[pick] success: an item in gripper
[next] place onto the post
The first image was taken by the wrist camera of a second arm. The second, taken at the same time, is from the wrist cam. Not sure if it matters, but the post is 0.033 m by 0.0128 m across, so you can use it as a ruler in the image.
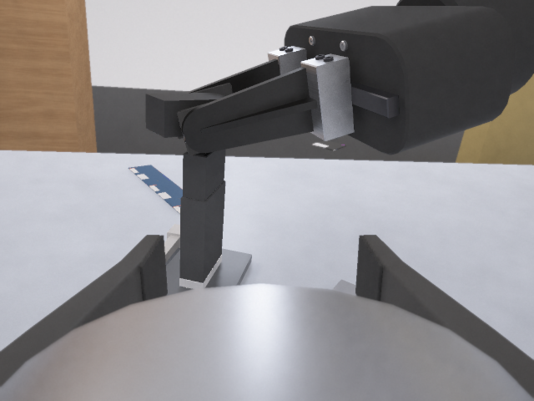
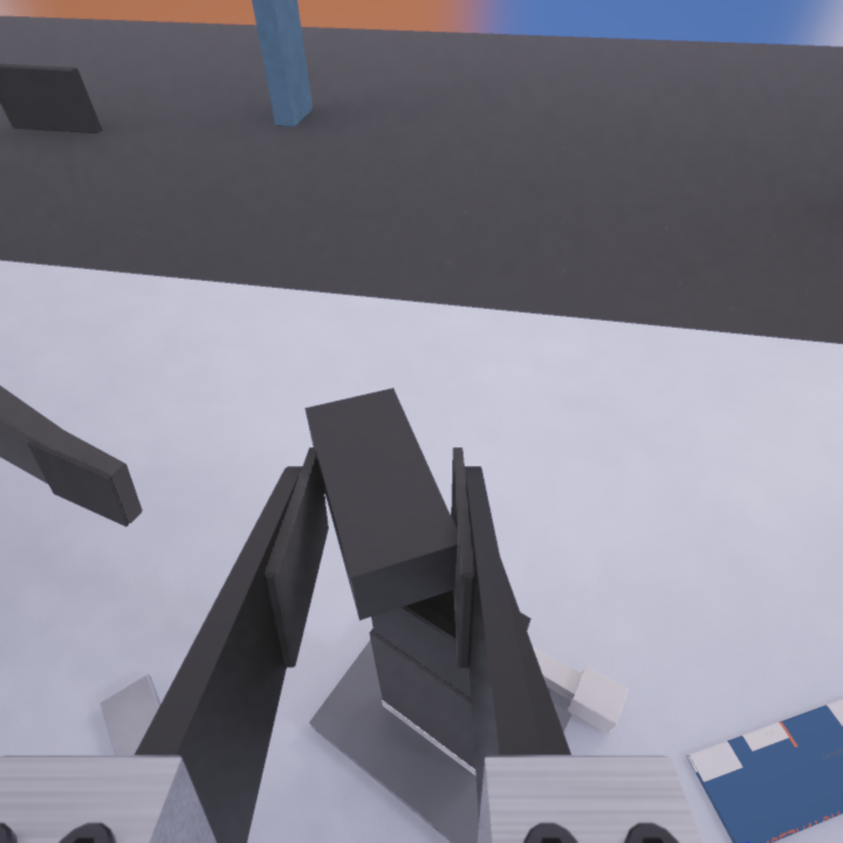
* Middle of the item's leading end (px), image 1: [190, 130]
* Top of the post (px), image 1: [205, 147]
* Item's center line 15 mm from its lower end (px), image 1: [191, 99]
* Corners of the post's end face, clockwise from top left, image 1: [182, 154], [205, 138], [226, 142], [206, 157]
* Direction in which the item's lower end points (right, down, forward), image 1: [-0.10, 0.92, 0.38]
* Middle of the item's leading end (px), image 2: [380, 518]
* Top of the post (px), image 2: [446, 600]
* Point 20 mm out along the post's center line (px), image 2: [448, 550]
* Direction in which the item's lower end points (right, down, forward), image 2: [-0.02, 0.68, 0.73]
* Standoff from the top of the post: 13.3 mm
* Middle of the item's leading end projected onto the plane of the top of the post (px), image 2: [384, 552]
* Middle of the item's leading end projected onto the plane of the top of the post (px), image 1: [190, 155]
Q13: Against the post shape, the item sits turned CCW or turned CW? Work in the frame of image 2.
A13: CW
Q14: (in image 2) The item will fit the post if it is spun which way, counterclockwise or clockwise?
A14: counterclockwise
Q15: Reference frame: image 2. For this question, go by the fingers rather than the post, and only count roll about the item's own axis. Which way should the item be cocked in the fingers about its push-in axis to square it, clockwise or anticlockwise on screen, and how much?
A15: clockwise, 20°
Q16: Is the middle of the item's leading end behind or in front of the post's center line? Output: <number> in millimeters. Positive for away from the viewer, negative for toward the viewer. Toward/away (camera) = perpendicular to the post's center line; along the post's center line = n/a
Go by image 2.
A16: +12.2
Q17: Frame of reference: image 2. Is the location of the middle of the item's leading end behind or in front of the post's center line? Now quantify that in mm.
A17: Behind, 12.2 mm
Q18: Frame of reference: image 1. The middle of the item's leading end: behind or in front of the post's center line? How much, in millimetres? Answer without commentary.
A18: In front, 15.8 mm
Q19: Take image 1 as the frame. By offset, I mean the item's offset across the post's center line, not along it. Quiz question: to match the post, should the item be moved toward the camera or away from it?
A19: Away from it
